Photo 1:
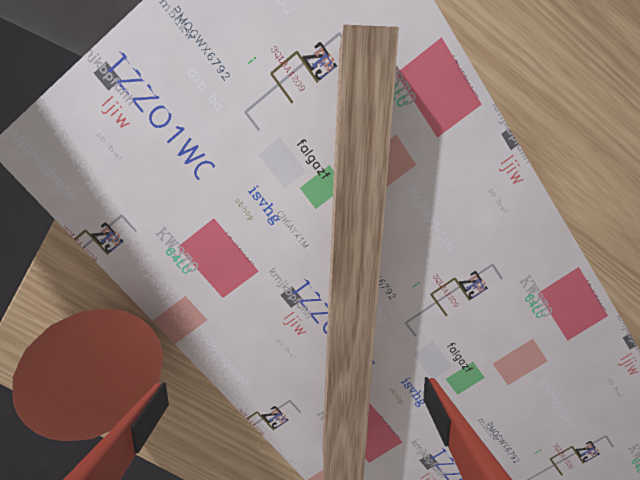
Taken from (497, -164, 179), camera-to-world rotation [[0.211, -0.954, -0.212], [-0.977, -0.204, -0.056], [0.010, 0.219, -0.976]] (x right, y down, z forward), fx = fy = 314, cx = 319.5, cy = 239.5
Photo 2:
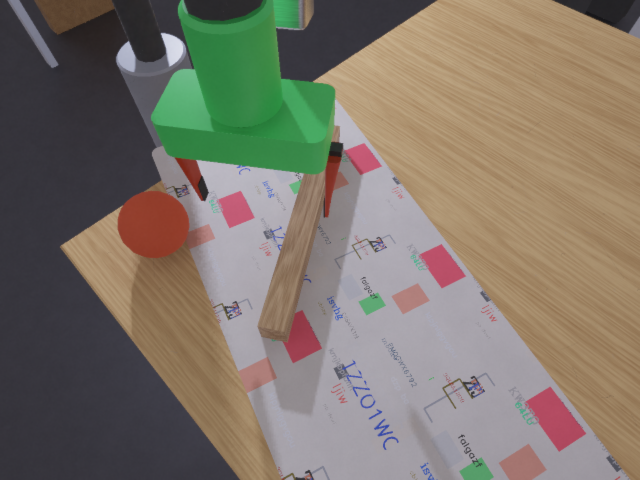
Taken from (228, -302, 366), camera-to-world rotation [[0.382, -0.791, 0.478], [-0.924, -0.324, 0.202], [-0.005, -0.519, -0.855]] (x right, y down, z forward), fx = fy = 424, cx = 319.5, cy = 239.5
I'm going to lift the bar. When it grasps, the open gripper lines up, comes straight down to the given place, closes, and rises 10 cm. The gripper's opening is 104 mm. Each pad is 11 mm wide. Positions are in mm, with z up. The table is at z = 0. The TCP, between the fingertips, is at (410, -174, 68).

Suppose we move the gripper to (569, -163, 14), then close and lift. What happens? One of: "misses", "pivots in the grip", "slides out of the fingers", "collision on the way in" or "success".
misses

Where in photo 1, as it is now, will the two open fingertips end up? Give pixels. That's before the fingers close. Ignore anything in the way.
(236, 16) and (458, 13)

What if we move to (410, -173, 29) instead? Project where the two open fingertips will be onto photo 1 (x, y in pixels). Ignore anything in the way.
(200, 341) and (397, 337)

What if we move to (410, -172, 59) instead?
(173, 378) and (413, 373)
